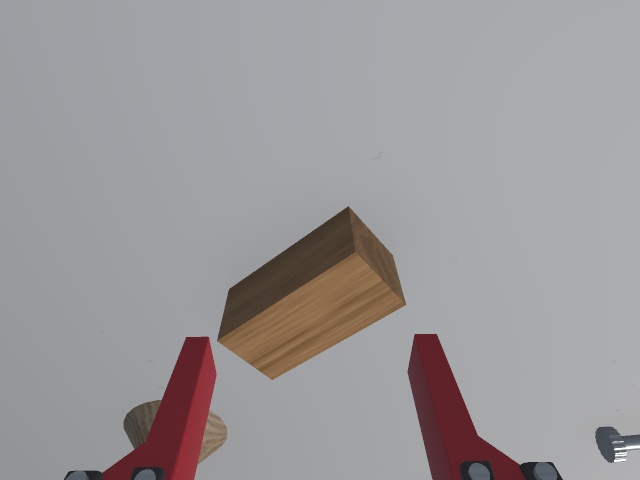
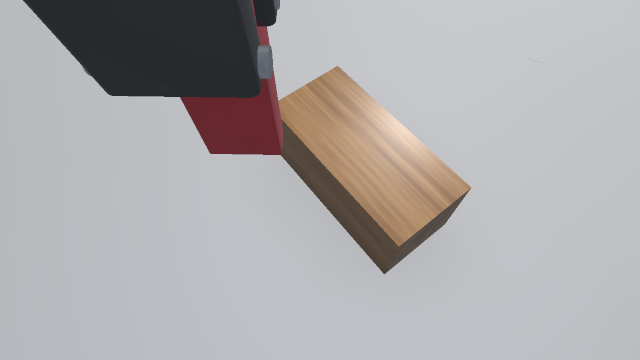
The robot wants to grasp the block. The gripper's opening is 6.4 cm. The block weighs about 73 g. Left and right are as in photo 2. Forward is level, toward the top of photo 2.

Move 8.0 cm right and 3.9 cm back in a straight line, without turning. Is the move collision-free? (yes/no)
yes
